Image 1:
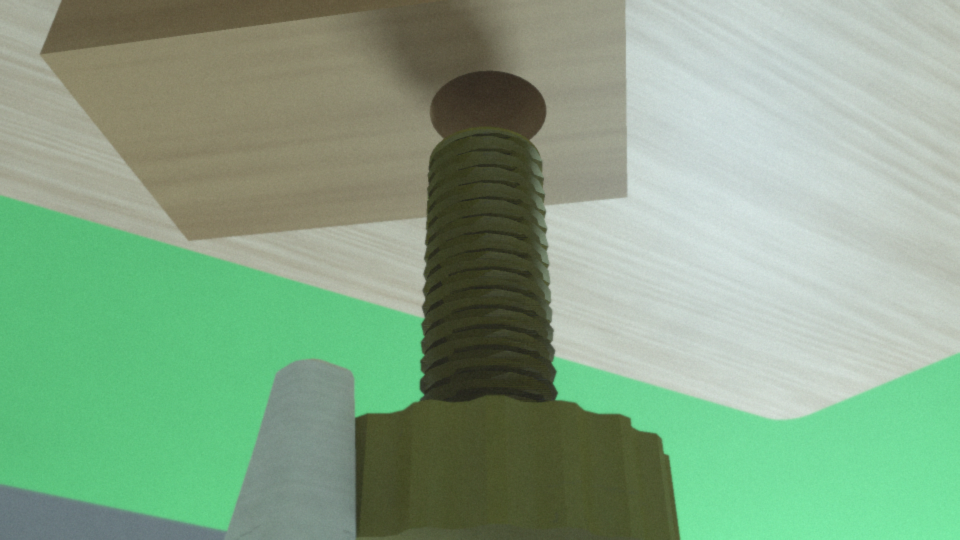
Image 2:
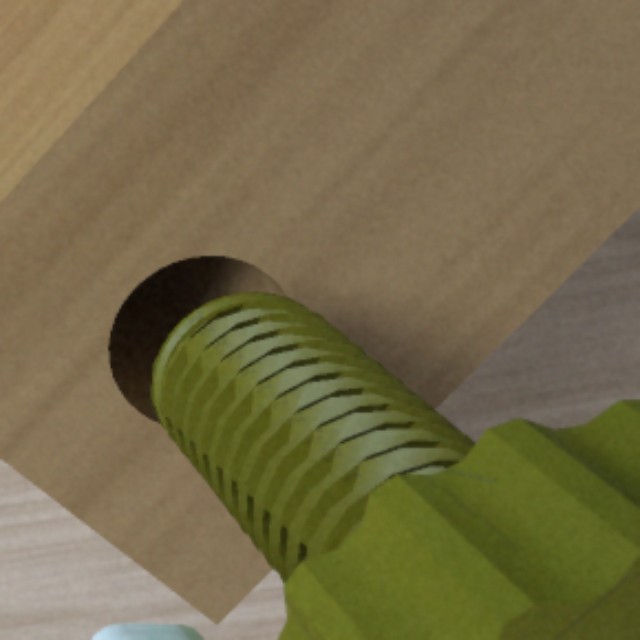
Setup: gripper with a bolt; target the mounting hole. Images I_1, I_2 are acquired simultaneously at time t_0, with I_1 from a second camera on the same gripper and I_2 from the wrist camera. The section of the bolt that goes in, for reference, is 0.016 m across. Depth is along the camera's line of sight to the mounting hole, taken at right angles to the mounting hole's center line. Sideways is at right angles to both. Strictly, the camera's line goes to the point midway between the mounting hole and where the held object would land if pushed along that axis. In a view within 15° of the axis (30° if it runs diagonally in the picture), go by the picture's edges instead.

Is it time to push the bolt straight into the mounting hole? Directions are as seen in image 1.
No. Shift the bolt 0.5 mm to the right and 0.7 mm toward the viewer. Then slide it straight in.
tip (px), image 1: [485, 162]
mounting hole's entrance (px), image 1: [488, 114]
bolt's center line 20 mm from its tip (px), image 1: [486, 287]
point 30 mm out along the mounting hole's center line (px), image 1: [491, 295]
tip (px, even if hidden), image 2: [243, 377]
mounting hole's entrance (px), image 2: [202, 344]
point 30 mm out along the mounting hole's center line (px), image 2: [380, 527]
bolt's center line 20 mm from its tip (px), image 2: [368, 504]
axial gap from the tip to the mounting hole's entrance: 8.4 mm
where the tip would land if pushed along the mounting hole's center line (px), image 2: [202, 335]
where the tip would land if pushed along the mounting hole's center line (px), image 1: [484, 117]
